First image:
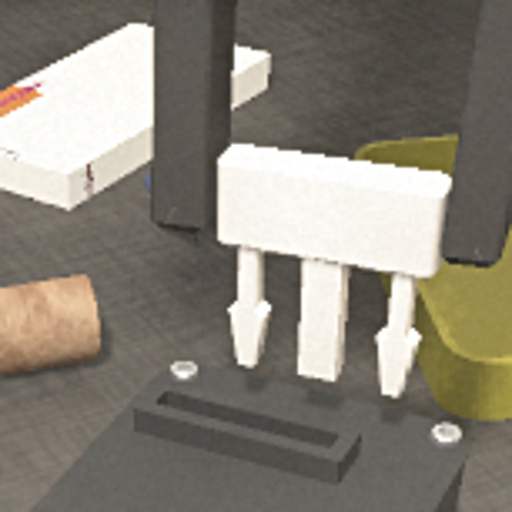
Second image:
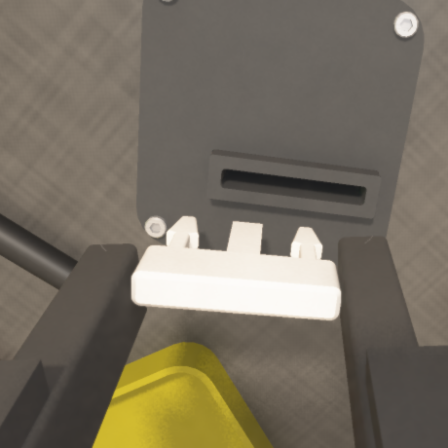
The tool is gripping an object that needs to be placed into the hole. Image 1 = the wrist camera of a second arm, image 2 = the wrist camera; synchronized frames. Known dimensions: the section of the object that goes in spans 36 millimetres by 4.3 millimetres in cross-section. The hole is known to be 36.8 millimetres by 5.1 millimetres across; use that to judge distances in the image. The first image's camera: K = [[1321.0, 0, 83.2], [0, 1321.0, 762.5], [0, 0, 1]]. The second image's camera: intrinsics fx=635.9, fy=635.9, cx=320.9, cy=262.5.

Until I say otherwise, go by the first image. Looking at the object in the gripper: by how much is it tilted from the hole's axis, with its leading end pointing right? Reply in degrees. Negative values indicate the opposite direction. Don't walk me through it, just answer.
1

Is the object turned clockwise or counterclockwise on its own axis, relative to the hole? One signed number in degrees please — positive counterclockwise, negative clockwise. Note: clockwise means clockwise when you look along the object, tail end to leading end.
1

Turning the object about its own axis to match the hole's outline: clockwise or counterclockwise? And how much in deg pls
clockwise, 1 degree

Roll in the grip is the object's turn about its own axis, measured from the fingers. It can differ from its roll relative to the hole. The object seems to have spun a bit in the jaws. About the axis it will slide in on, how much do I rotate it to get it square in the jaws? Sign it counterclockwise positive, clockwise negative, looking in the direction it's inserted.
8°

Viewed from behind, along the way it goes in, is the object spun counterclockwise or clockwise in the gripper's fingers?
clockwise

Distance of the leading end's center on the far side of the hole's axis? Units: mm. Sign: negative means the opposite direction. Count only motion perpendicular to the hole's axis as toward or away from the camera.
6.1

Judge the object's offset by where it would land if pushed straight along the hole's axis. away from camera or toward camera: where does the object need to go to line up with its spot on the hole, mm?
toward camera, 6.1 mm

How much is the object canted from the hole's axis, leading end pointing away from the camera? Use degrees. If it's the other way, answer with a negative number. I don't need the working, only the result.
1

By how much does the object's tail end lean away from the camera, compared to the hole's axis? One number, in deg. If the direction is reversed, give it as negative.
-1
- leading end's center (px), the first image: (319, 374)
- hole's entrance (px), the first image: (245, 418)
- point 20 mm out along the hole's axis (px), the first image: (249, 322)
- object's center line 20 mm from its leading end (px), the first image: (325, 275)
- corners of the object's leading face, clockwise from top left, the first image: (244, 352), (406, 384), (398, 397), (236, 363)
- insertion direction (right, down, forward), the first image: [0.05, 0.68, 0.74]
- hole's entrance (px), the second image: (294, 187)
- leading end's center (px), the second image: (247, 230)
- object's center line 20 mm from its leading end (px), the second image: (242, 259)
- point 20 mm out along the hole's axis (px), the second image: (294, 213)
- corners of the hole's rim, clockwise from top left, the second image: (221, 168), (367, 187), (363, 205), (220, 187)
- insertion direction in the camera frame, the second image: [-0.04, -0.40, 0.91]
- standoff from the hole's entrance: 6.4 mm
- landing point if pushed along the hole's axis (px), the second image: (248, 221)
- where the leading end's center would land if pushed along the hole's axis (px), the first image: (316, 403)

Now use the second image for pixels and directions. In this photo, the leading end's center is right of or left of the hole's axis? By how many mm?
left, 10.5 mm

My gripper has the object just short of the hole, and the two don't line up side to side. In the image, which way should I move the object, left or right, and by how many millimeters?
Right, 10.5 mm
